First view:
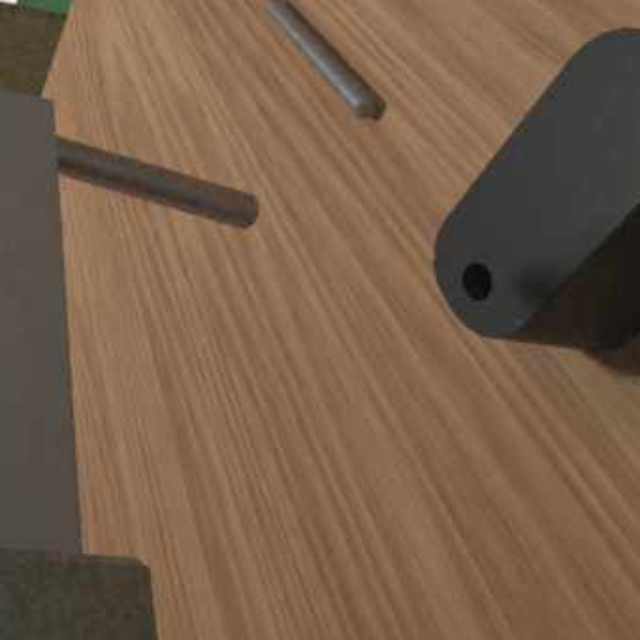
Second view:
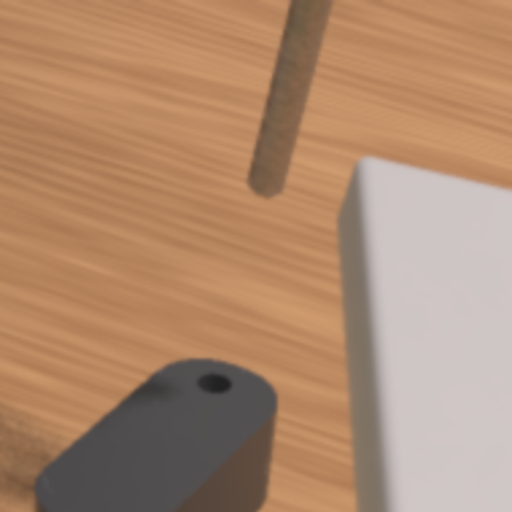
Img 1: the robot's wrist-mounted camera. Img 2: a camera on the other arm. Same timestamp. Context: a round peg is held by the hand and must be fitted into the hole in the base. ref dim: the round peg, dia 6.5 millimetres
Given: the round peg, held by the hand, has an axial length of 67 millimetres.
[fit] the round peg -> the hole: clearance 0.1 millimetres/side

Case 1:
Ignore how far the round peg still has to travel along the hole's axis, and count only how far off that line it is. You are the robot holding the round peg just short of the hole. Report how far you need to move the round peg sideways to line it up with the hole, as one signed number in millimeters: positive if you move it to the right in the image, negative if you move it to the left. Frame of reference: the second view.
-5.5 mm

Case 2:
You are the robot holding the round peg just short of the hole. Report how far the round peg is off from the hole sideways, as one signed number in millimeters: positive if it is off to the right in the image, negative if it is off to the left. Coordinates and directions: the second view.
+5.5 mm

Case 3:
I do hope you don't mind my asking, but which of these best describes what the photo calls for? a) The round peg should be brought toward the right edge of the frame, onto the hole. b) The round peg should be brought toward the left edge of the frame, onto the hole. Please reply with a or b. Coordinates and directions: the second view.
b

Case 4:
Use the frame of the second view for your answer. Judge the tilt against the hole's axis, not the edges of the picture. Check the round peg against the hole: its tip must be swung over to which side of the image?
Right

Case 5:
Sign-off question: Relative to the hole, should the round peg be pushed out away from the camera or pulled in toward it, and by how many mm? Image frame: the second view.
Out away from the camera, 4.6 mm

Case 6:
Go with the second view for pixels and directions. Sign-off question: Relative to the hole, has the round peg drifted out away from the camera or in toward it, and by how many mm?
In toward the camera, 4.6 mm

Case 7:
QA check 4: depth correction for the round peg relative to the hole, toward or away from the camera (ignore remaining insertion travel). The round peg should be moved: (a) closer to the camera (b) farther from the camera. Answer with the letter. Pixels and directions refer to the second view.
b

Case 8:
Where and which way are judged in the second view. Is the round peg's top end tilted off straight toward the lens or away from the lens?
Toward the lens, 6 degrees.

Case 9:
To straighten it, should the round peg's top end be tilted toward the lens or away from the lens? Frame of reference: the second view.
Away from the lens, 6 degrees.

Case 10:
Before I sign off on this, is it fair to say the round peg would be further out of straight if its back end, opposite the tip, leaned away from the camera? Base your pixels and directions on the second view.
No
